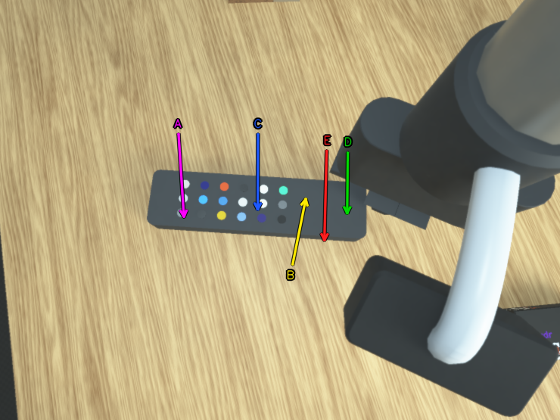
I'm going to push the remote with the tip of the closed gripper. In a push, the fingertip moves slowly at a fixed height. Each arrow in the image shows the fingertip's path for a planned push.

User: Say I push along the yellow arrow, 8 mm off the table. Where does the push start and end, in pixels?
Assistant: From (292, 264) to (305, 199)

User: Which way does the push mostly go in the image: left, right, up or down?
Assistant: up

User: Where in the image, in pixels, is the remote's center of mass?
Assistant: (257, 206)

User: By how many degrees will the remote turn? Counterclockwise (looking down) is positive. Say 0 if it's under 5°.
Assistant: 25
